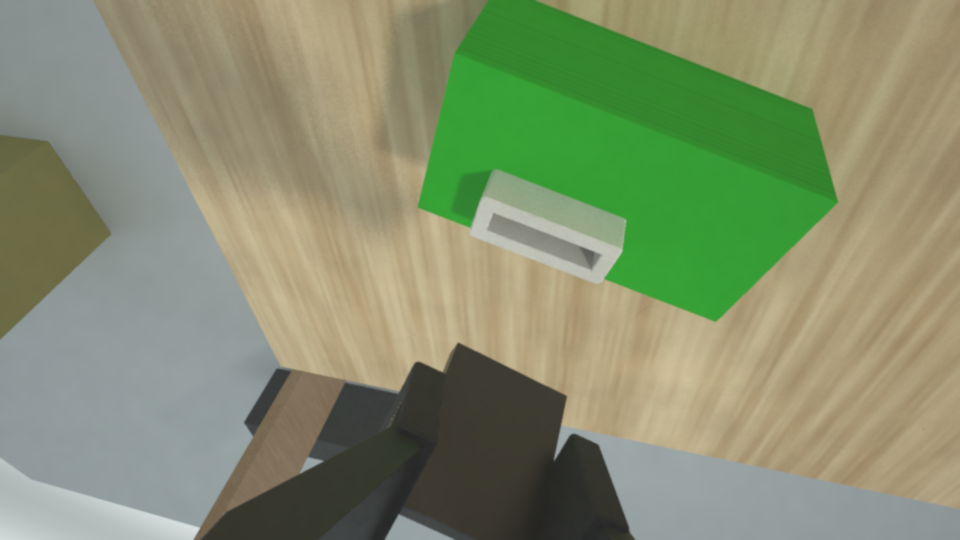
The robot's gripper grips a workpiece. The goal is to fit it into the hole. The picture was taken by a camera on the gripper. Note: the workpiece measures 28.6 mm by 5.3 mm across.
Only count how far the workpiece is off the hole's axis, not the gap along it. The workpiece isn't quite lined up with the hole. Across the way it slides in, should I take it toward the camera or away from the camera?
toward
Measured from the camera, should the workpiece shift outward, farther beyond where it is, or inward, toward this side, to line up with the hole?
Inward
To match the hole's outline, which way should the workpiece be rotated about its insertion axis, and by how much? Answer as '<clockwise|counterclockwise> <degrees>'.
counterclockwise 8
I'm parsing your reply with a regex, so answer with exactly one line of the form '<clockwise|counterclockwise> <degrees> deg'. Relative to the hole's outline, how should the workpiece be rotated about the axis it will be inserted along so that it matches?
counterclockwise 8 deg
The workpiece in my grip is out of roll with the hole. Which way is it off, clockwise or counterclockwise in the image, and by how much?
Clockwise, by 8°.
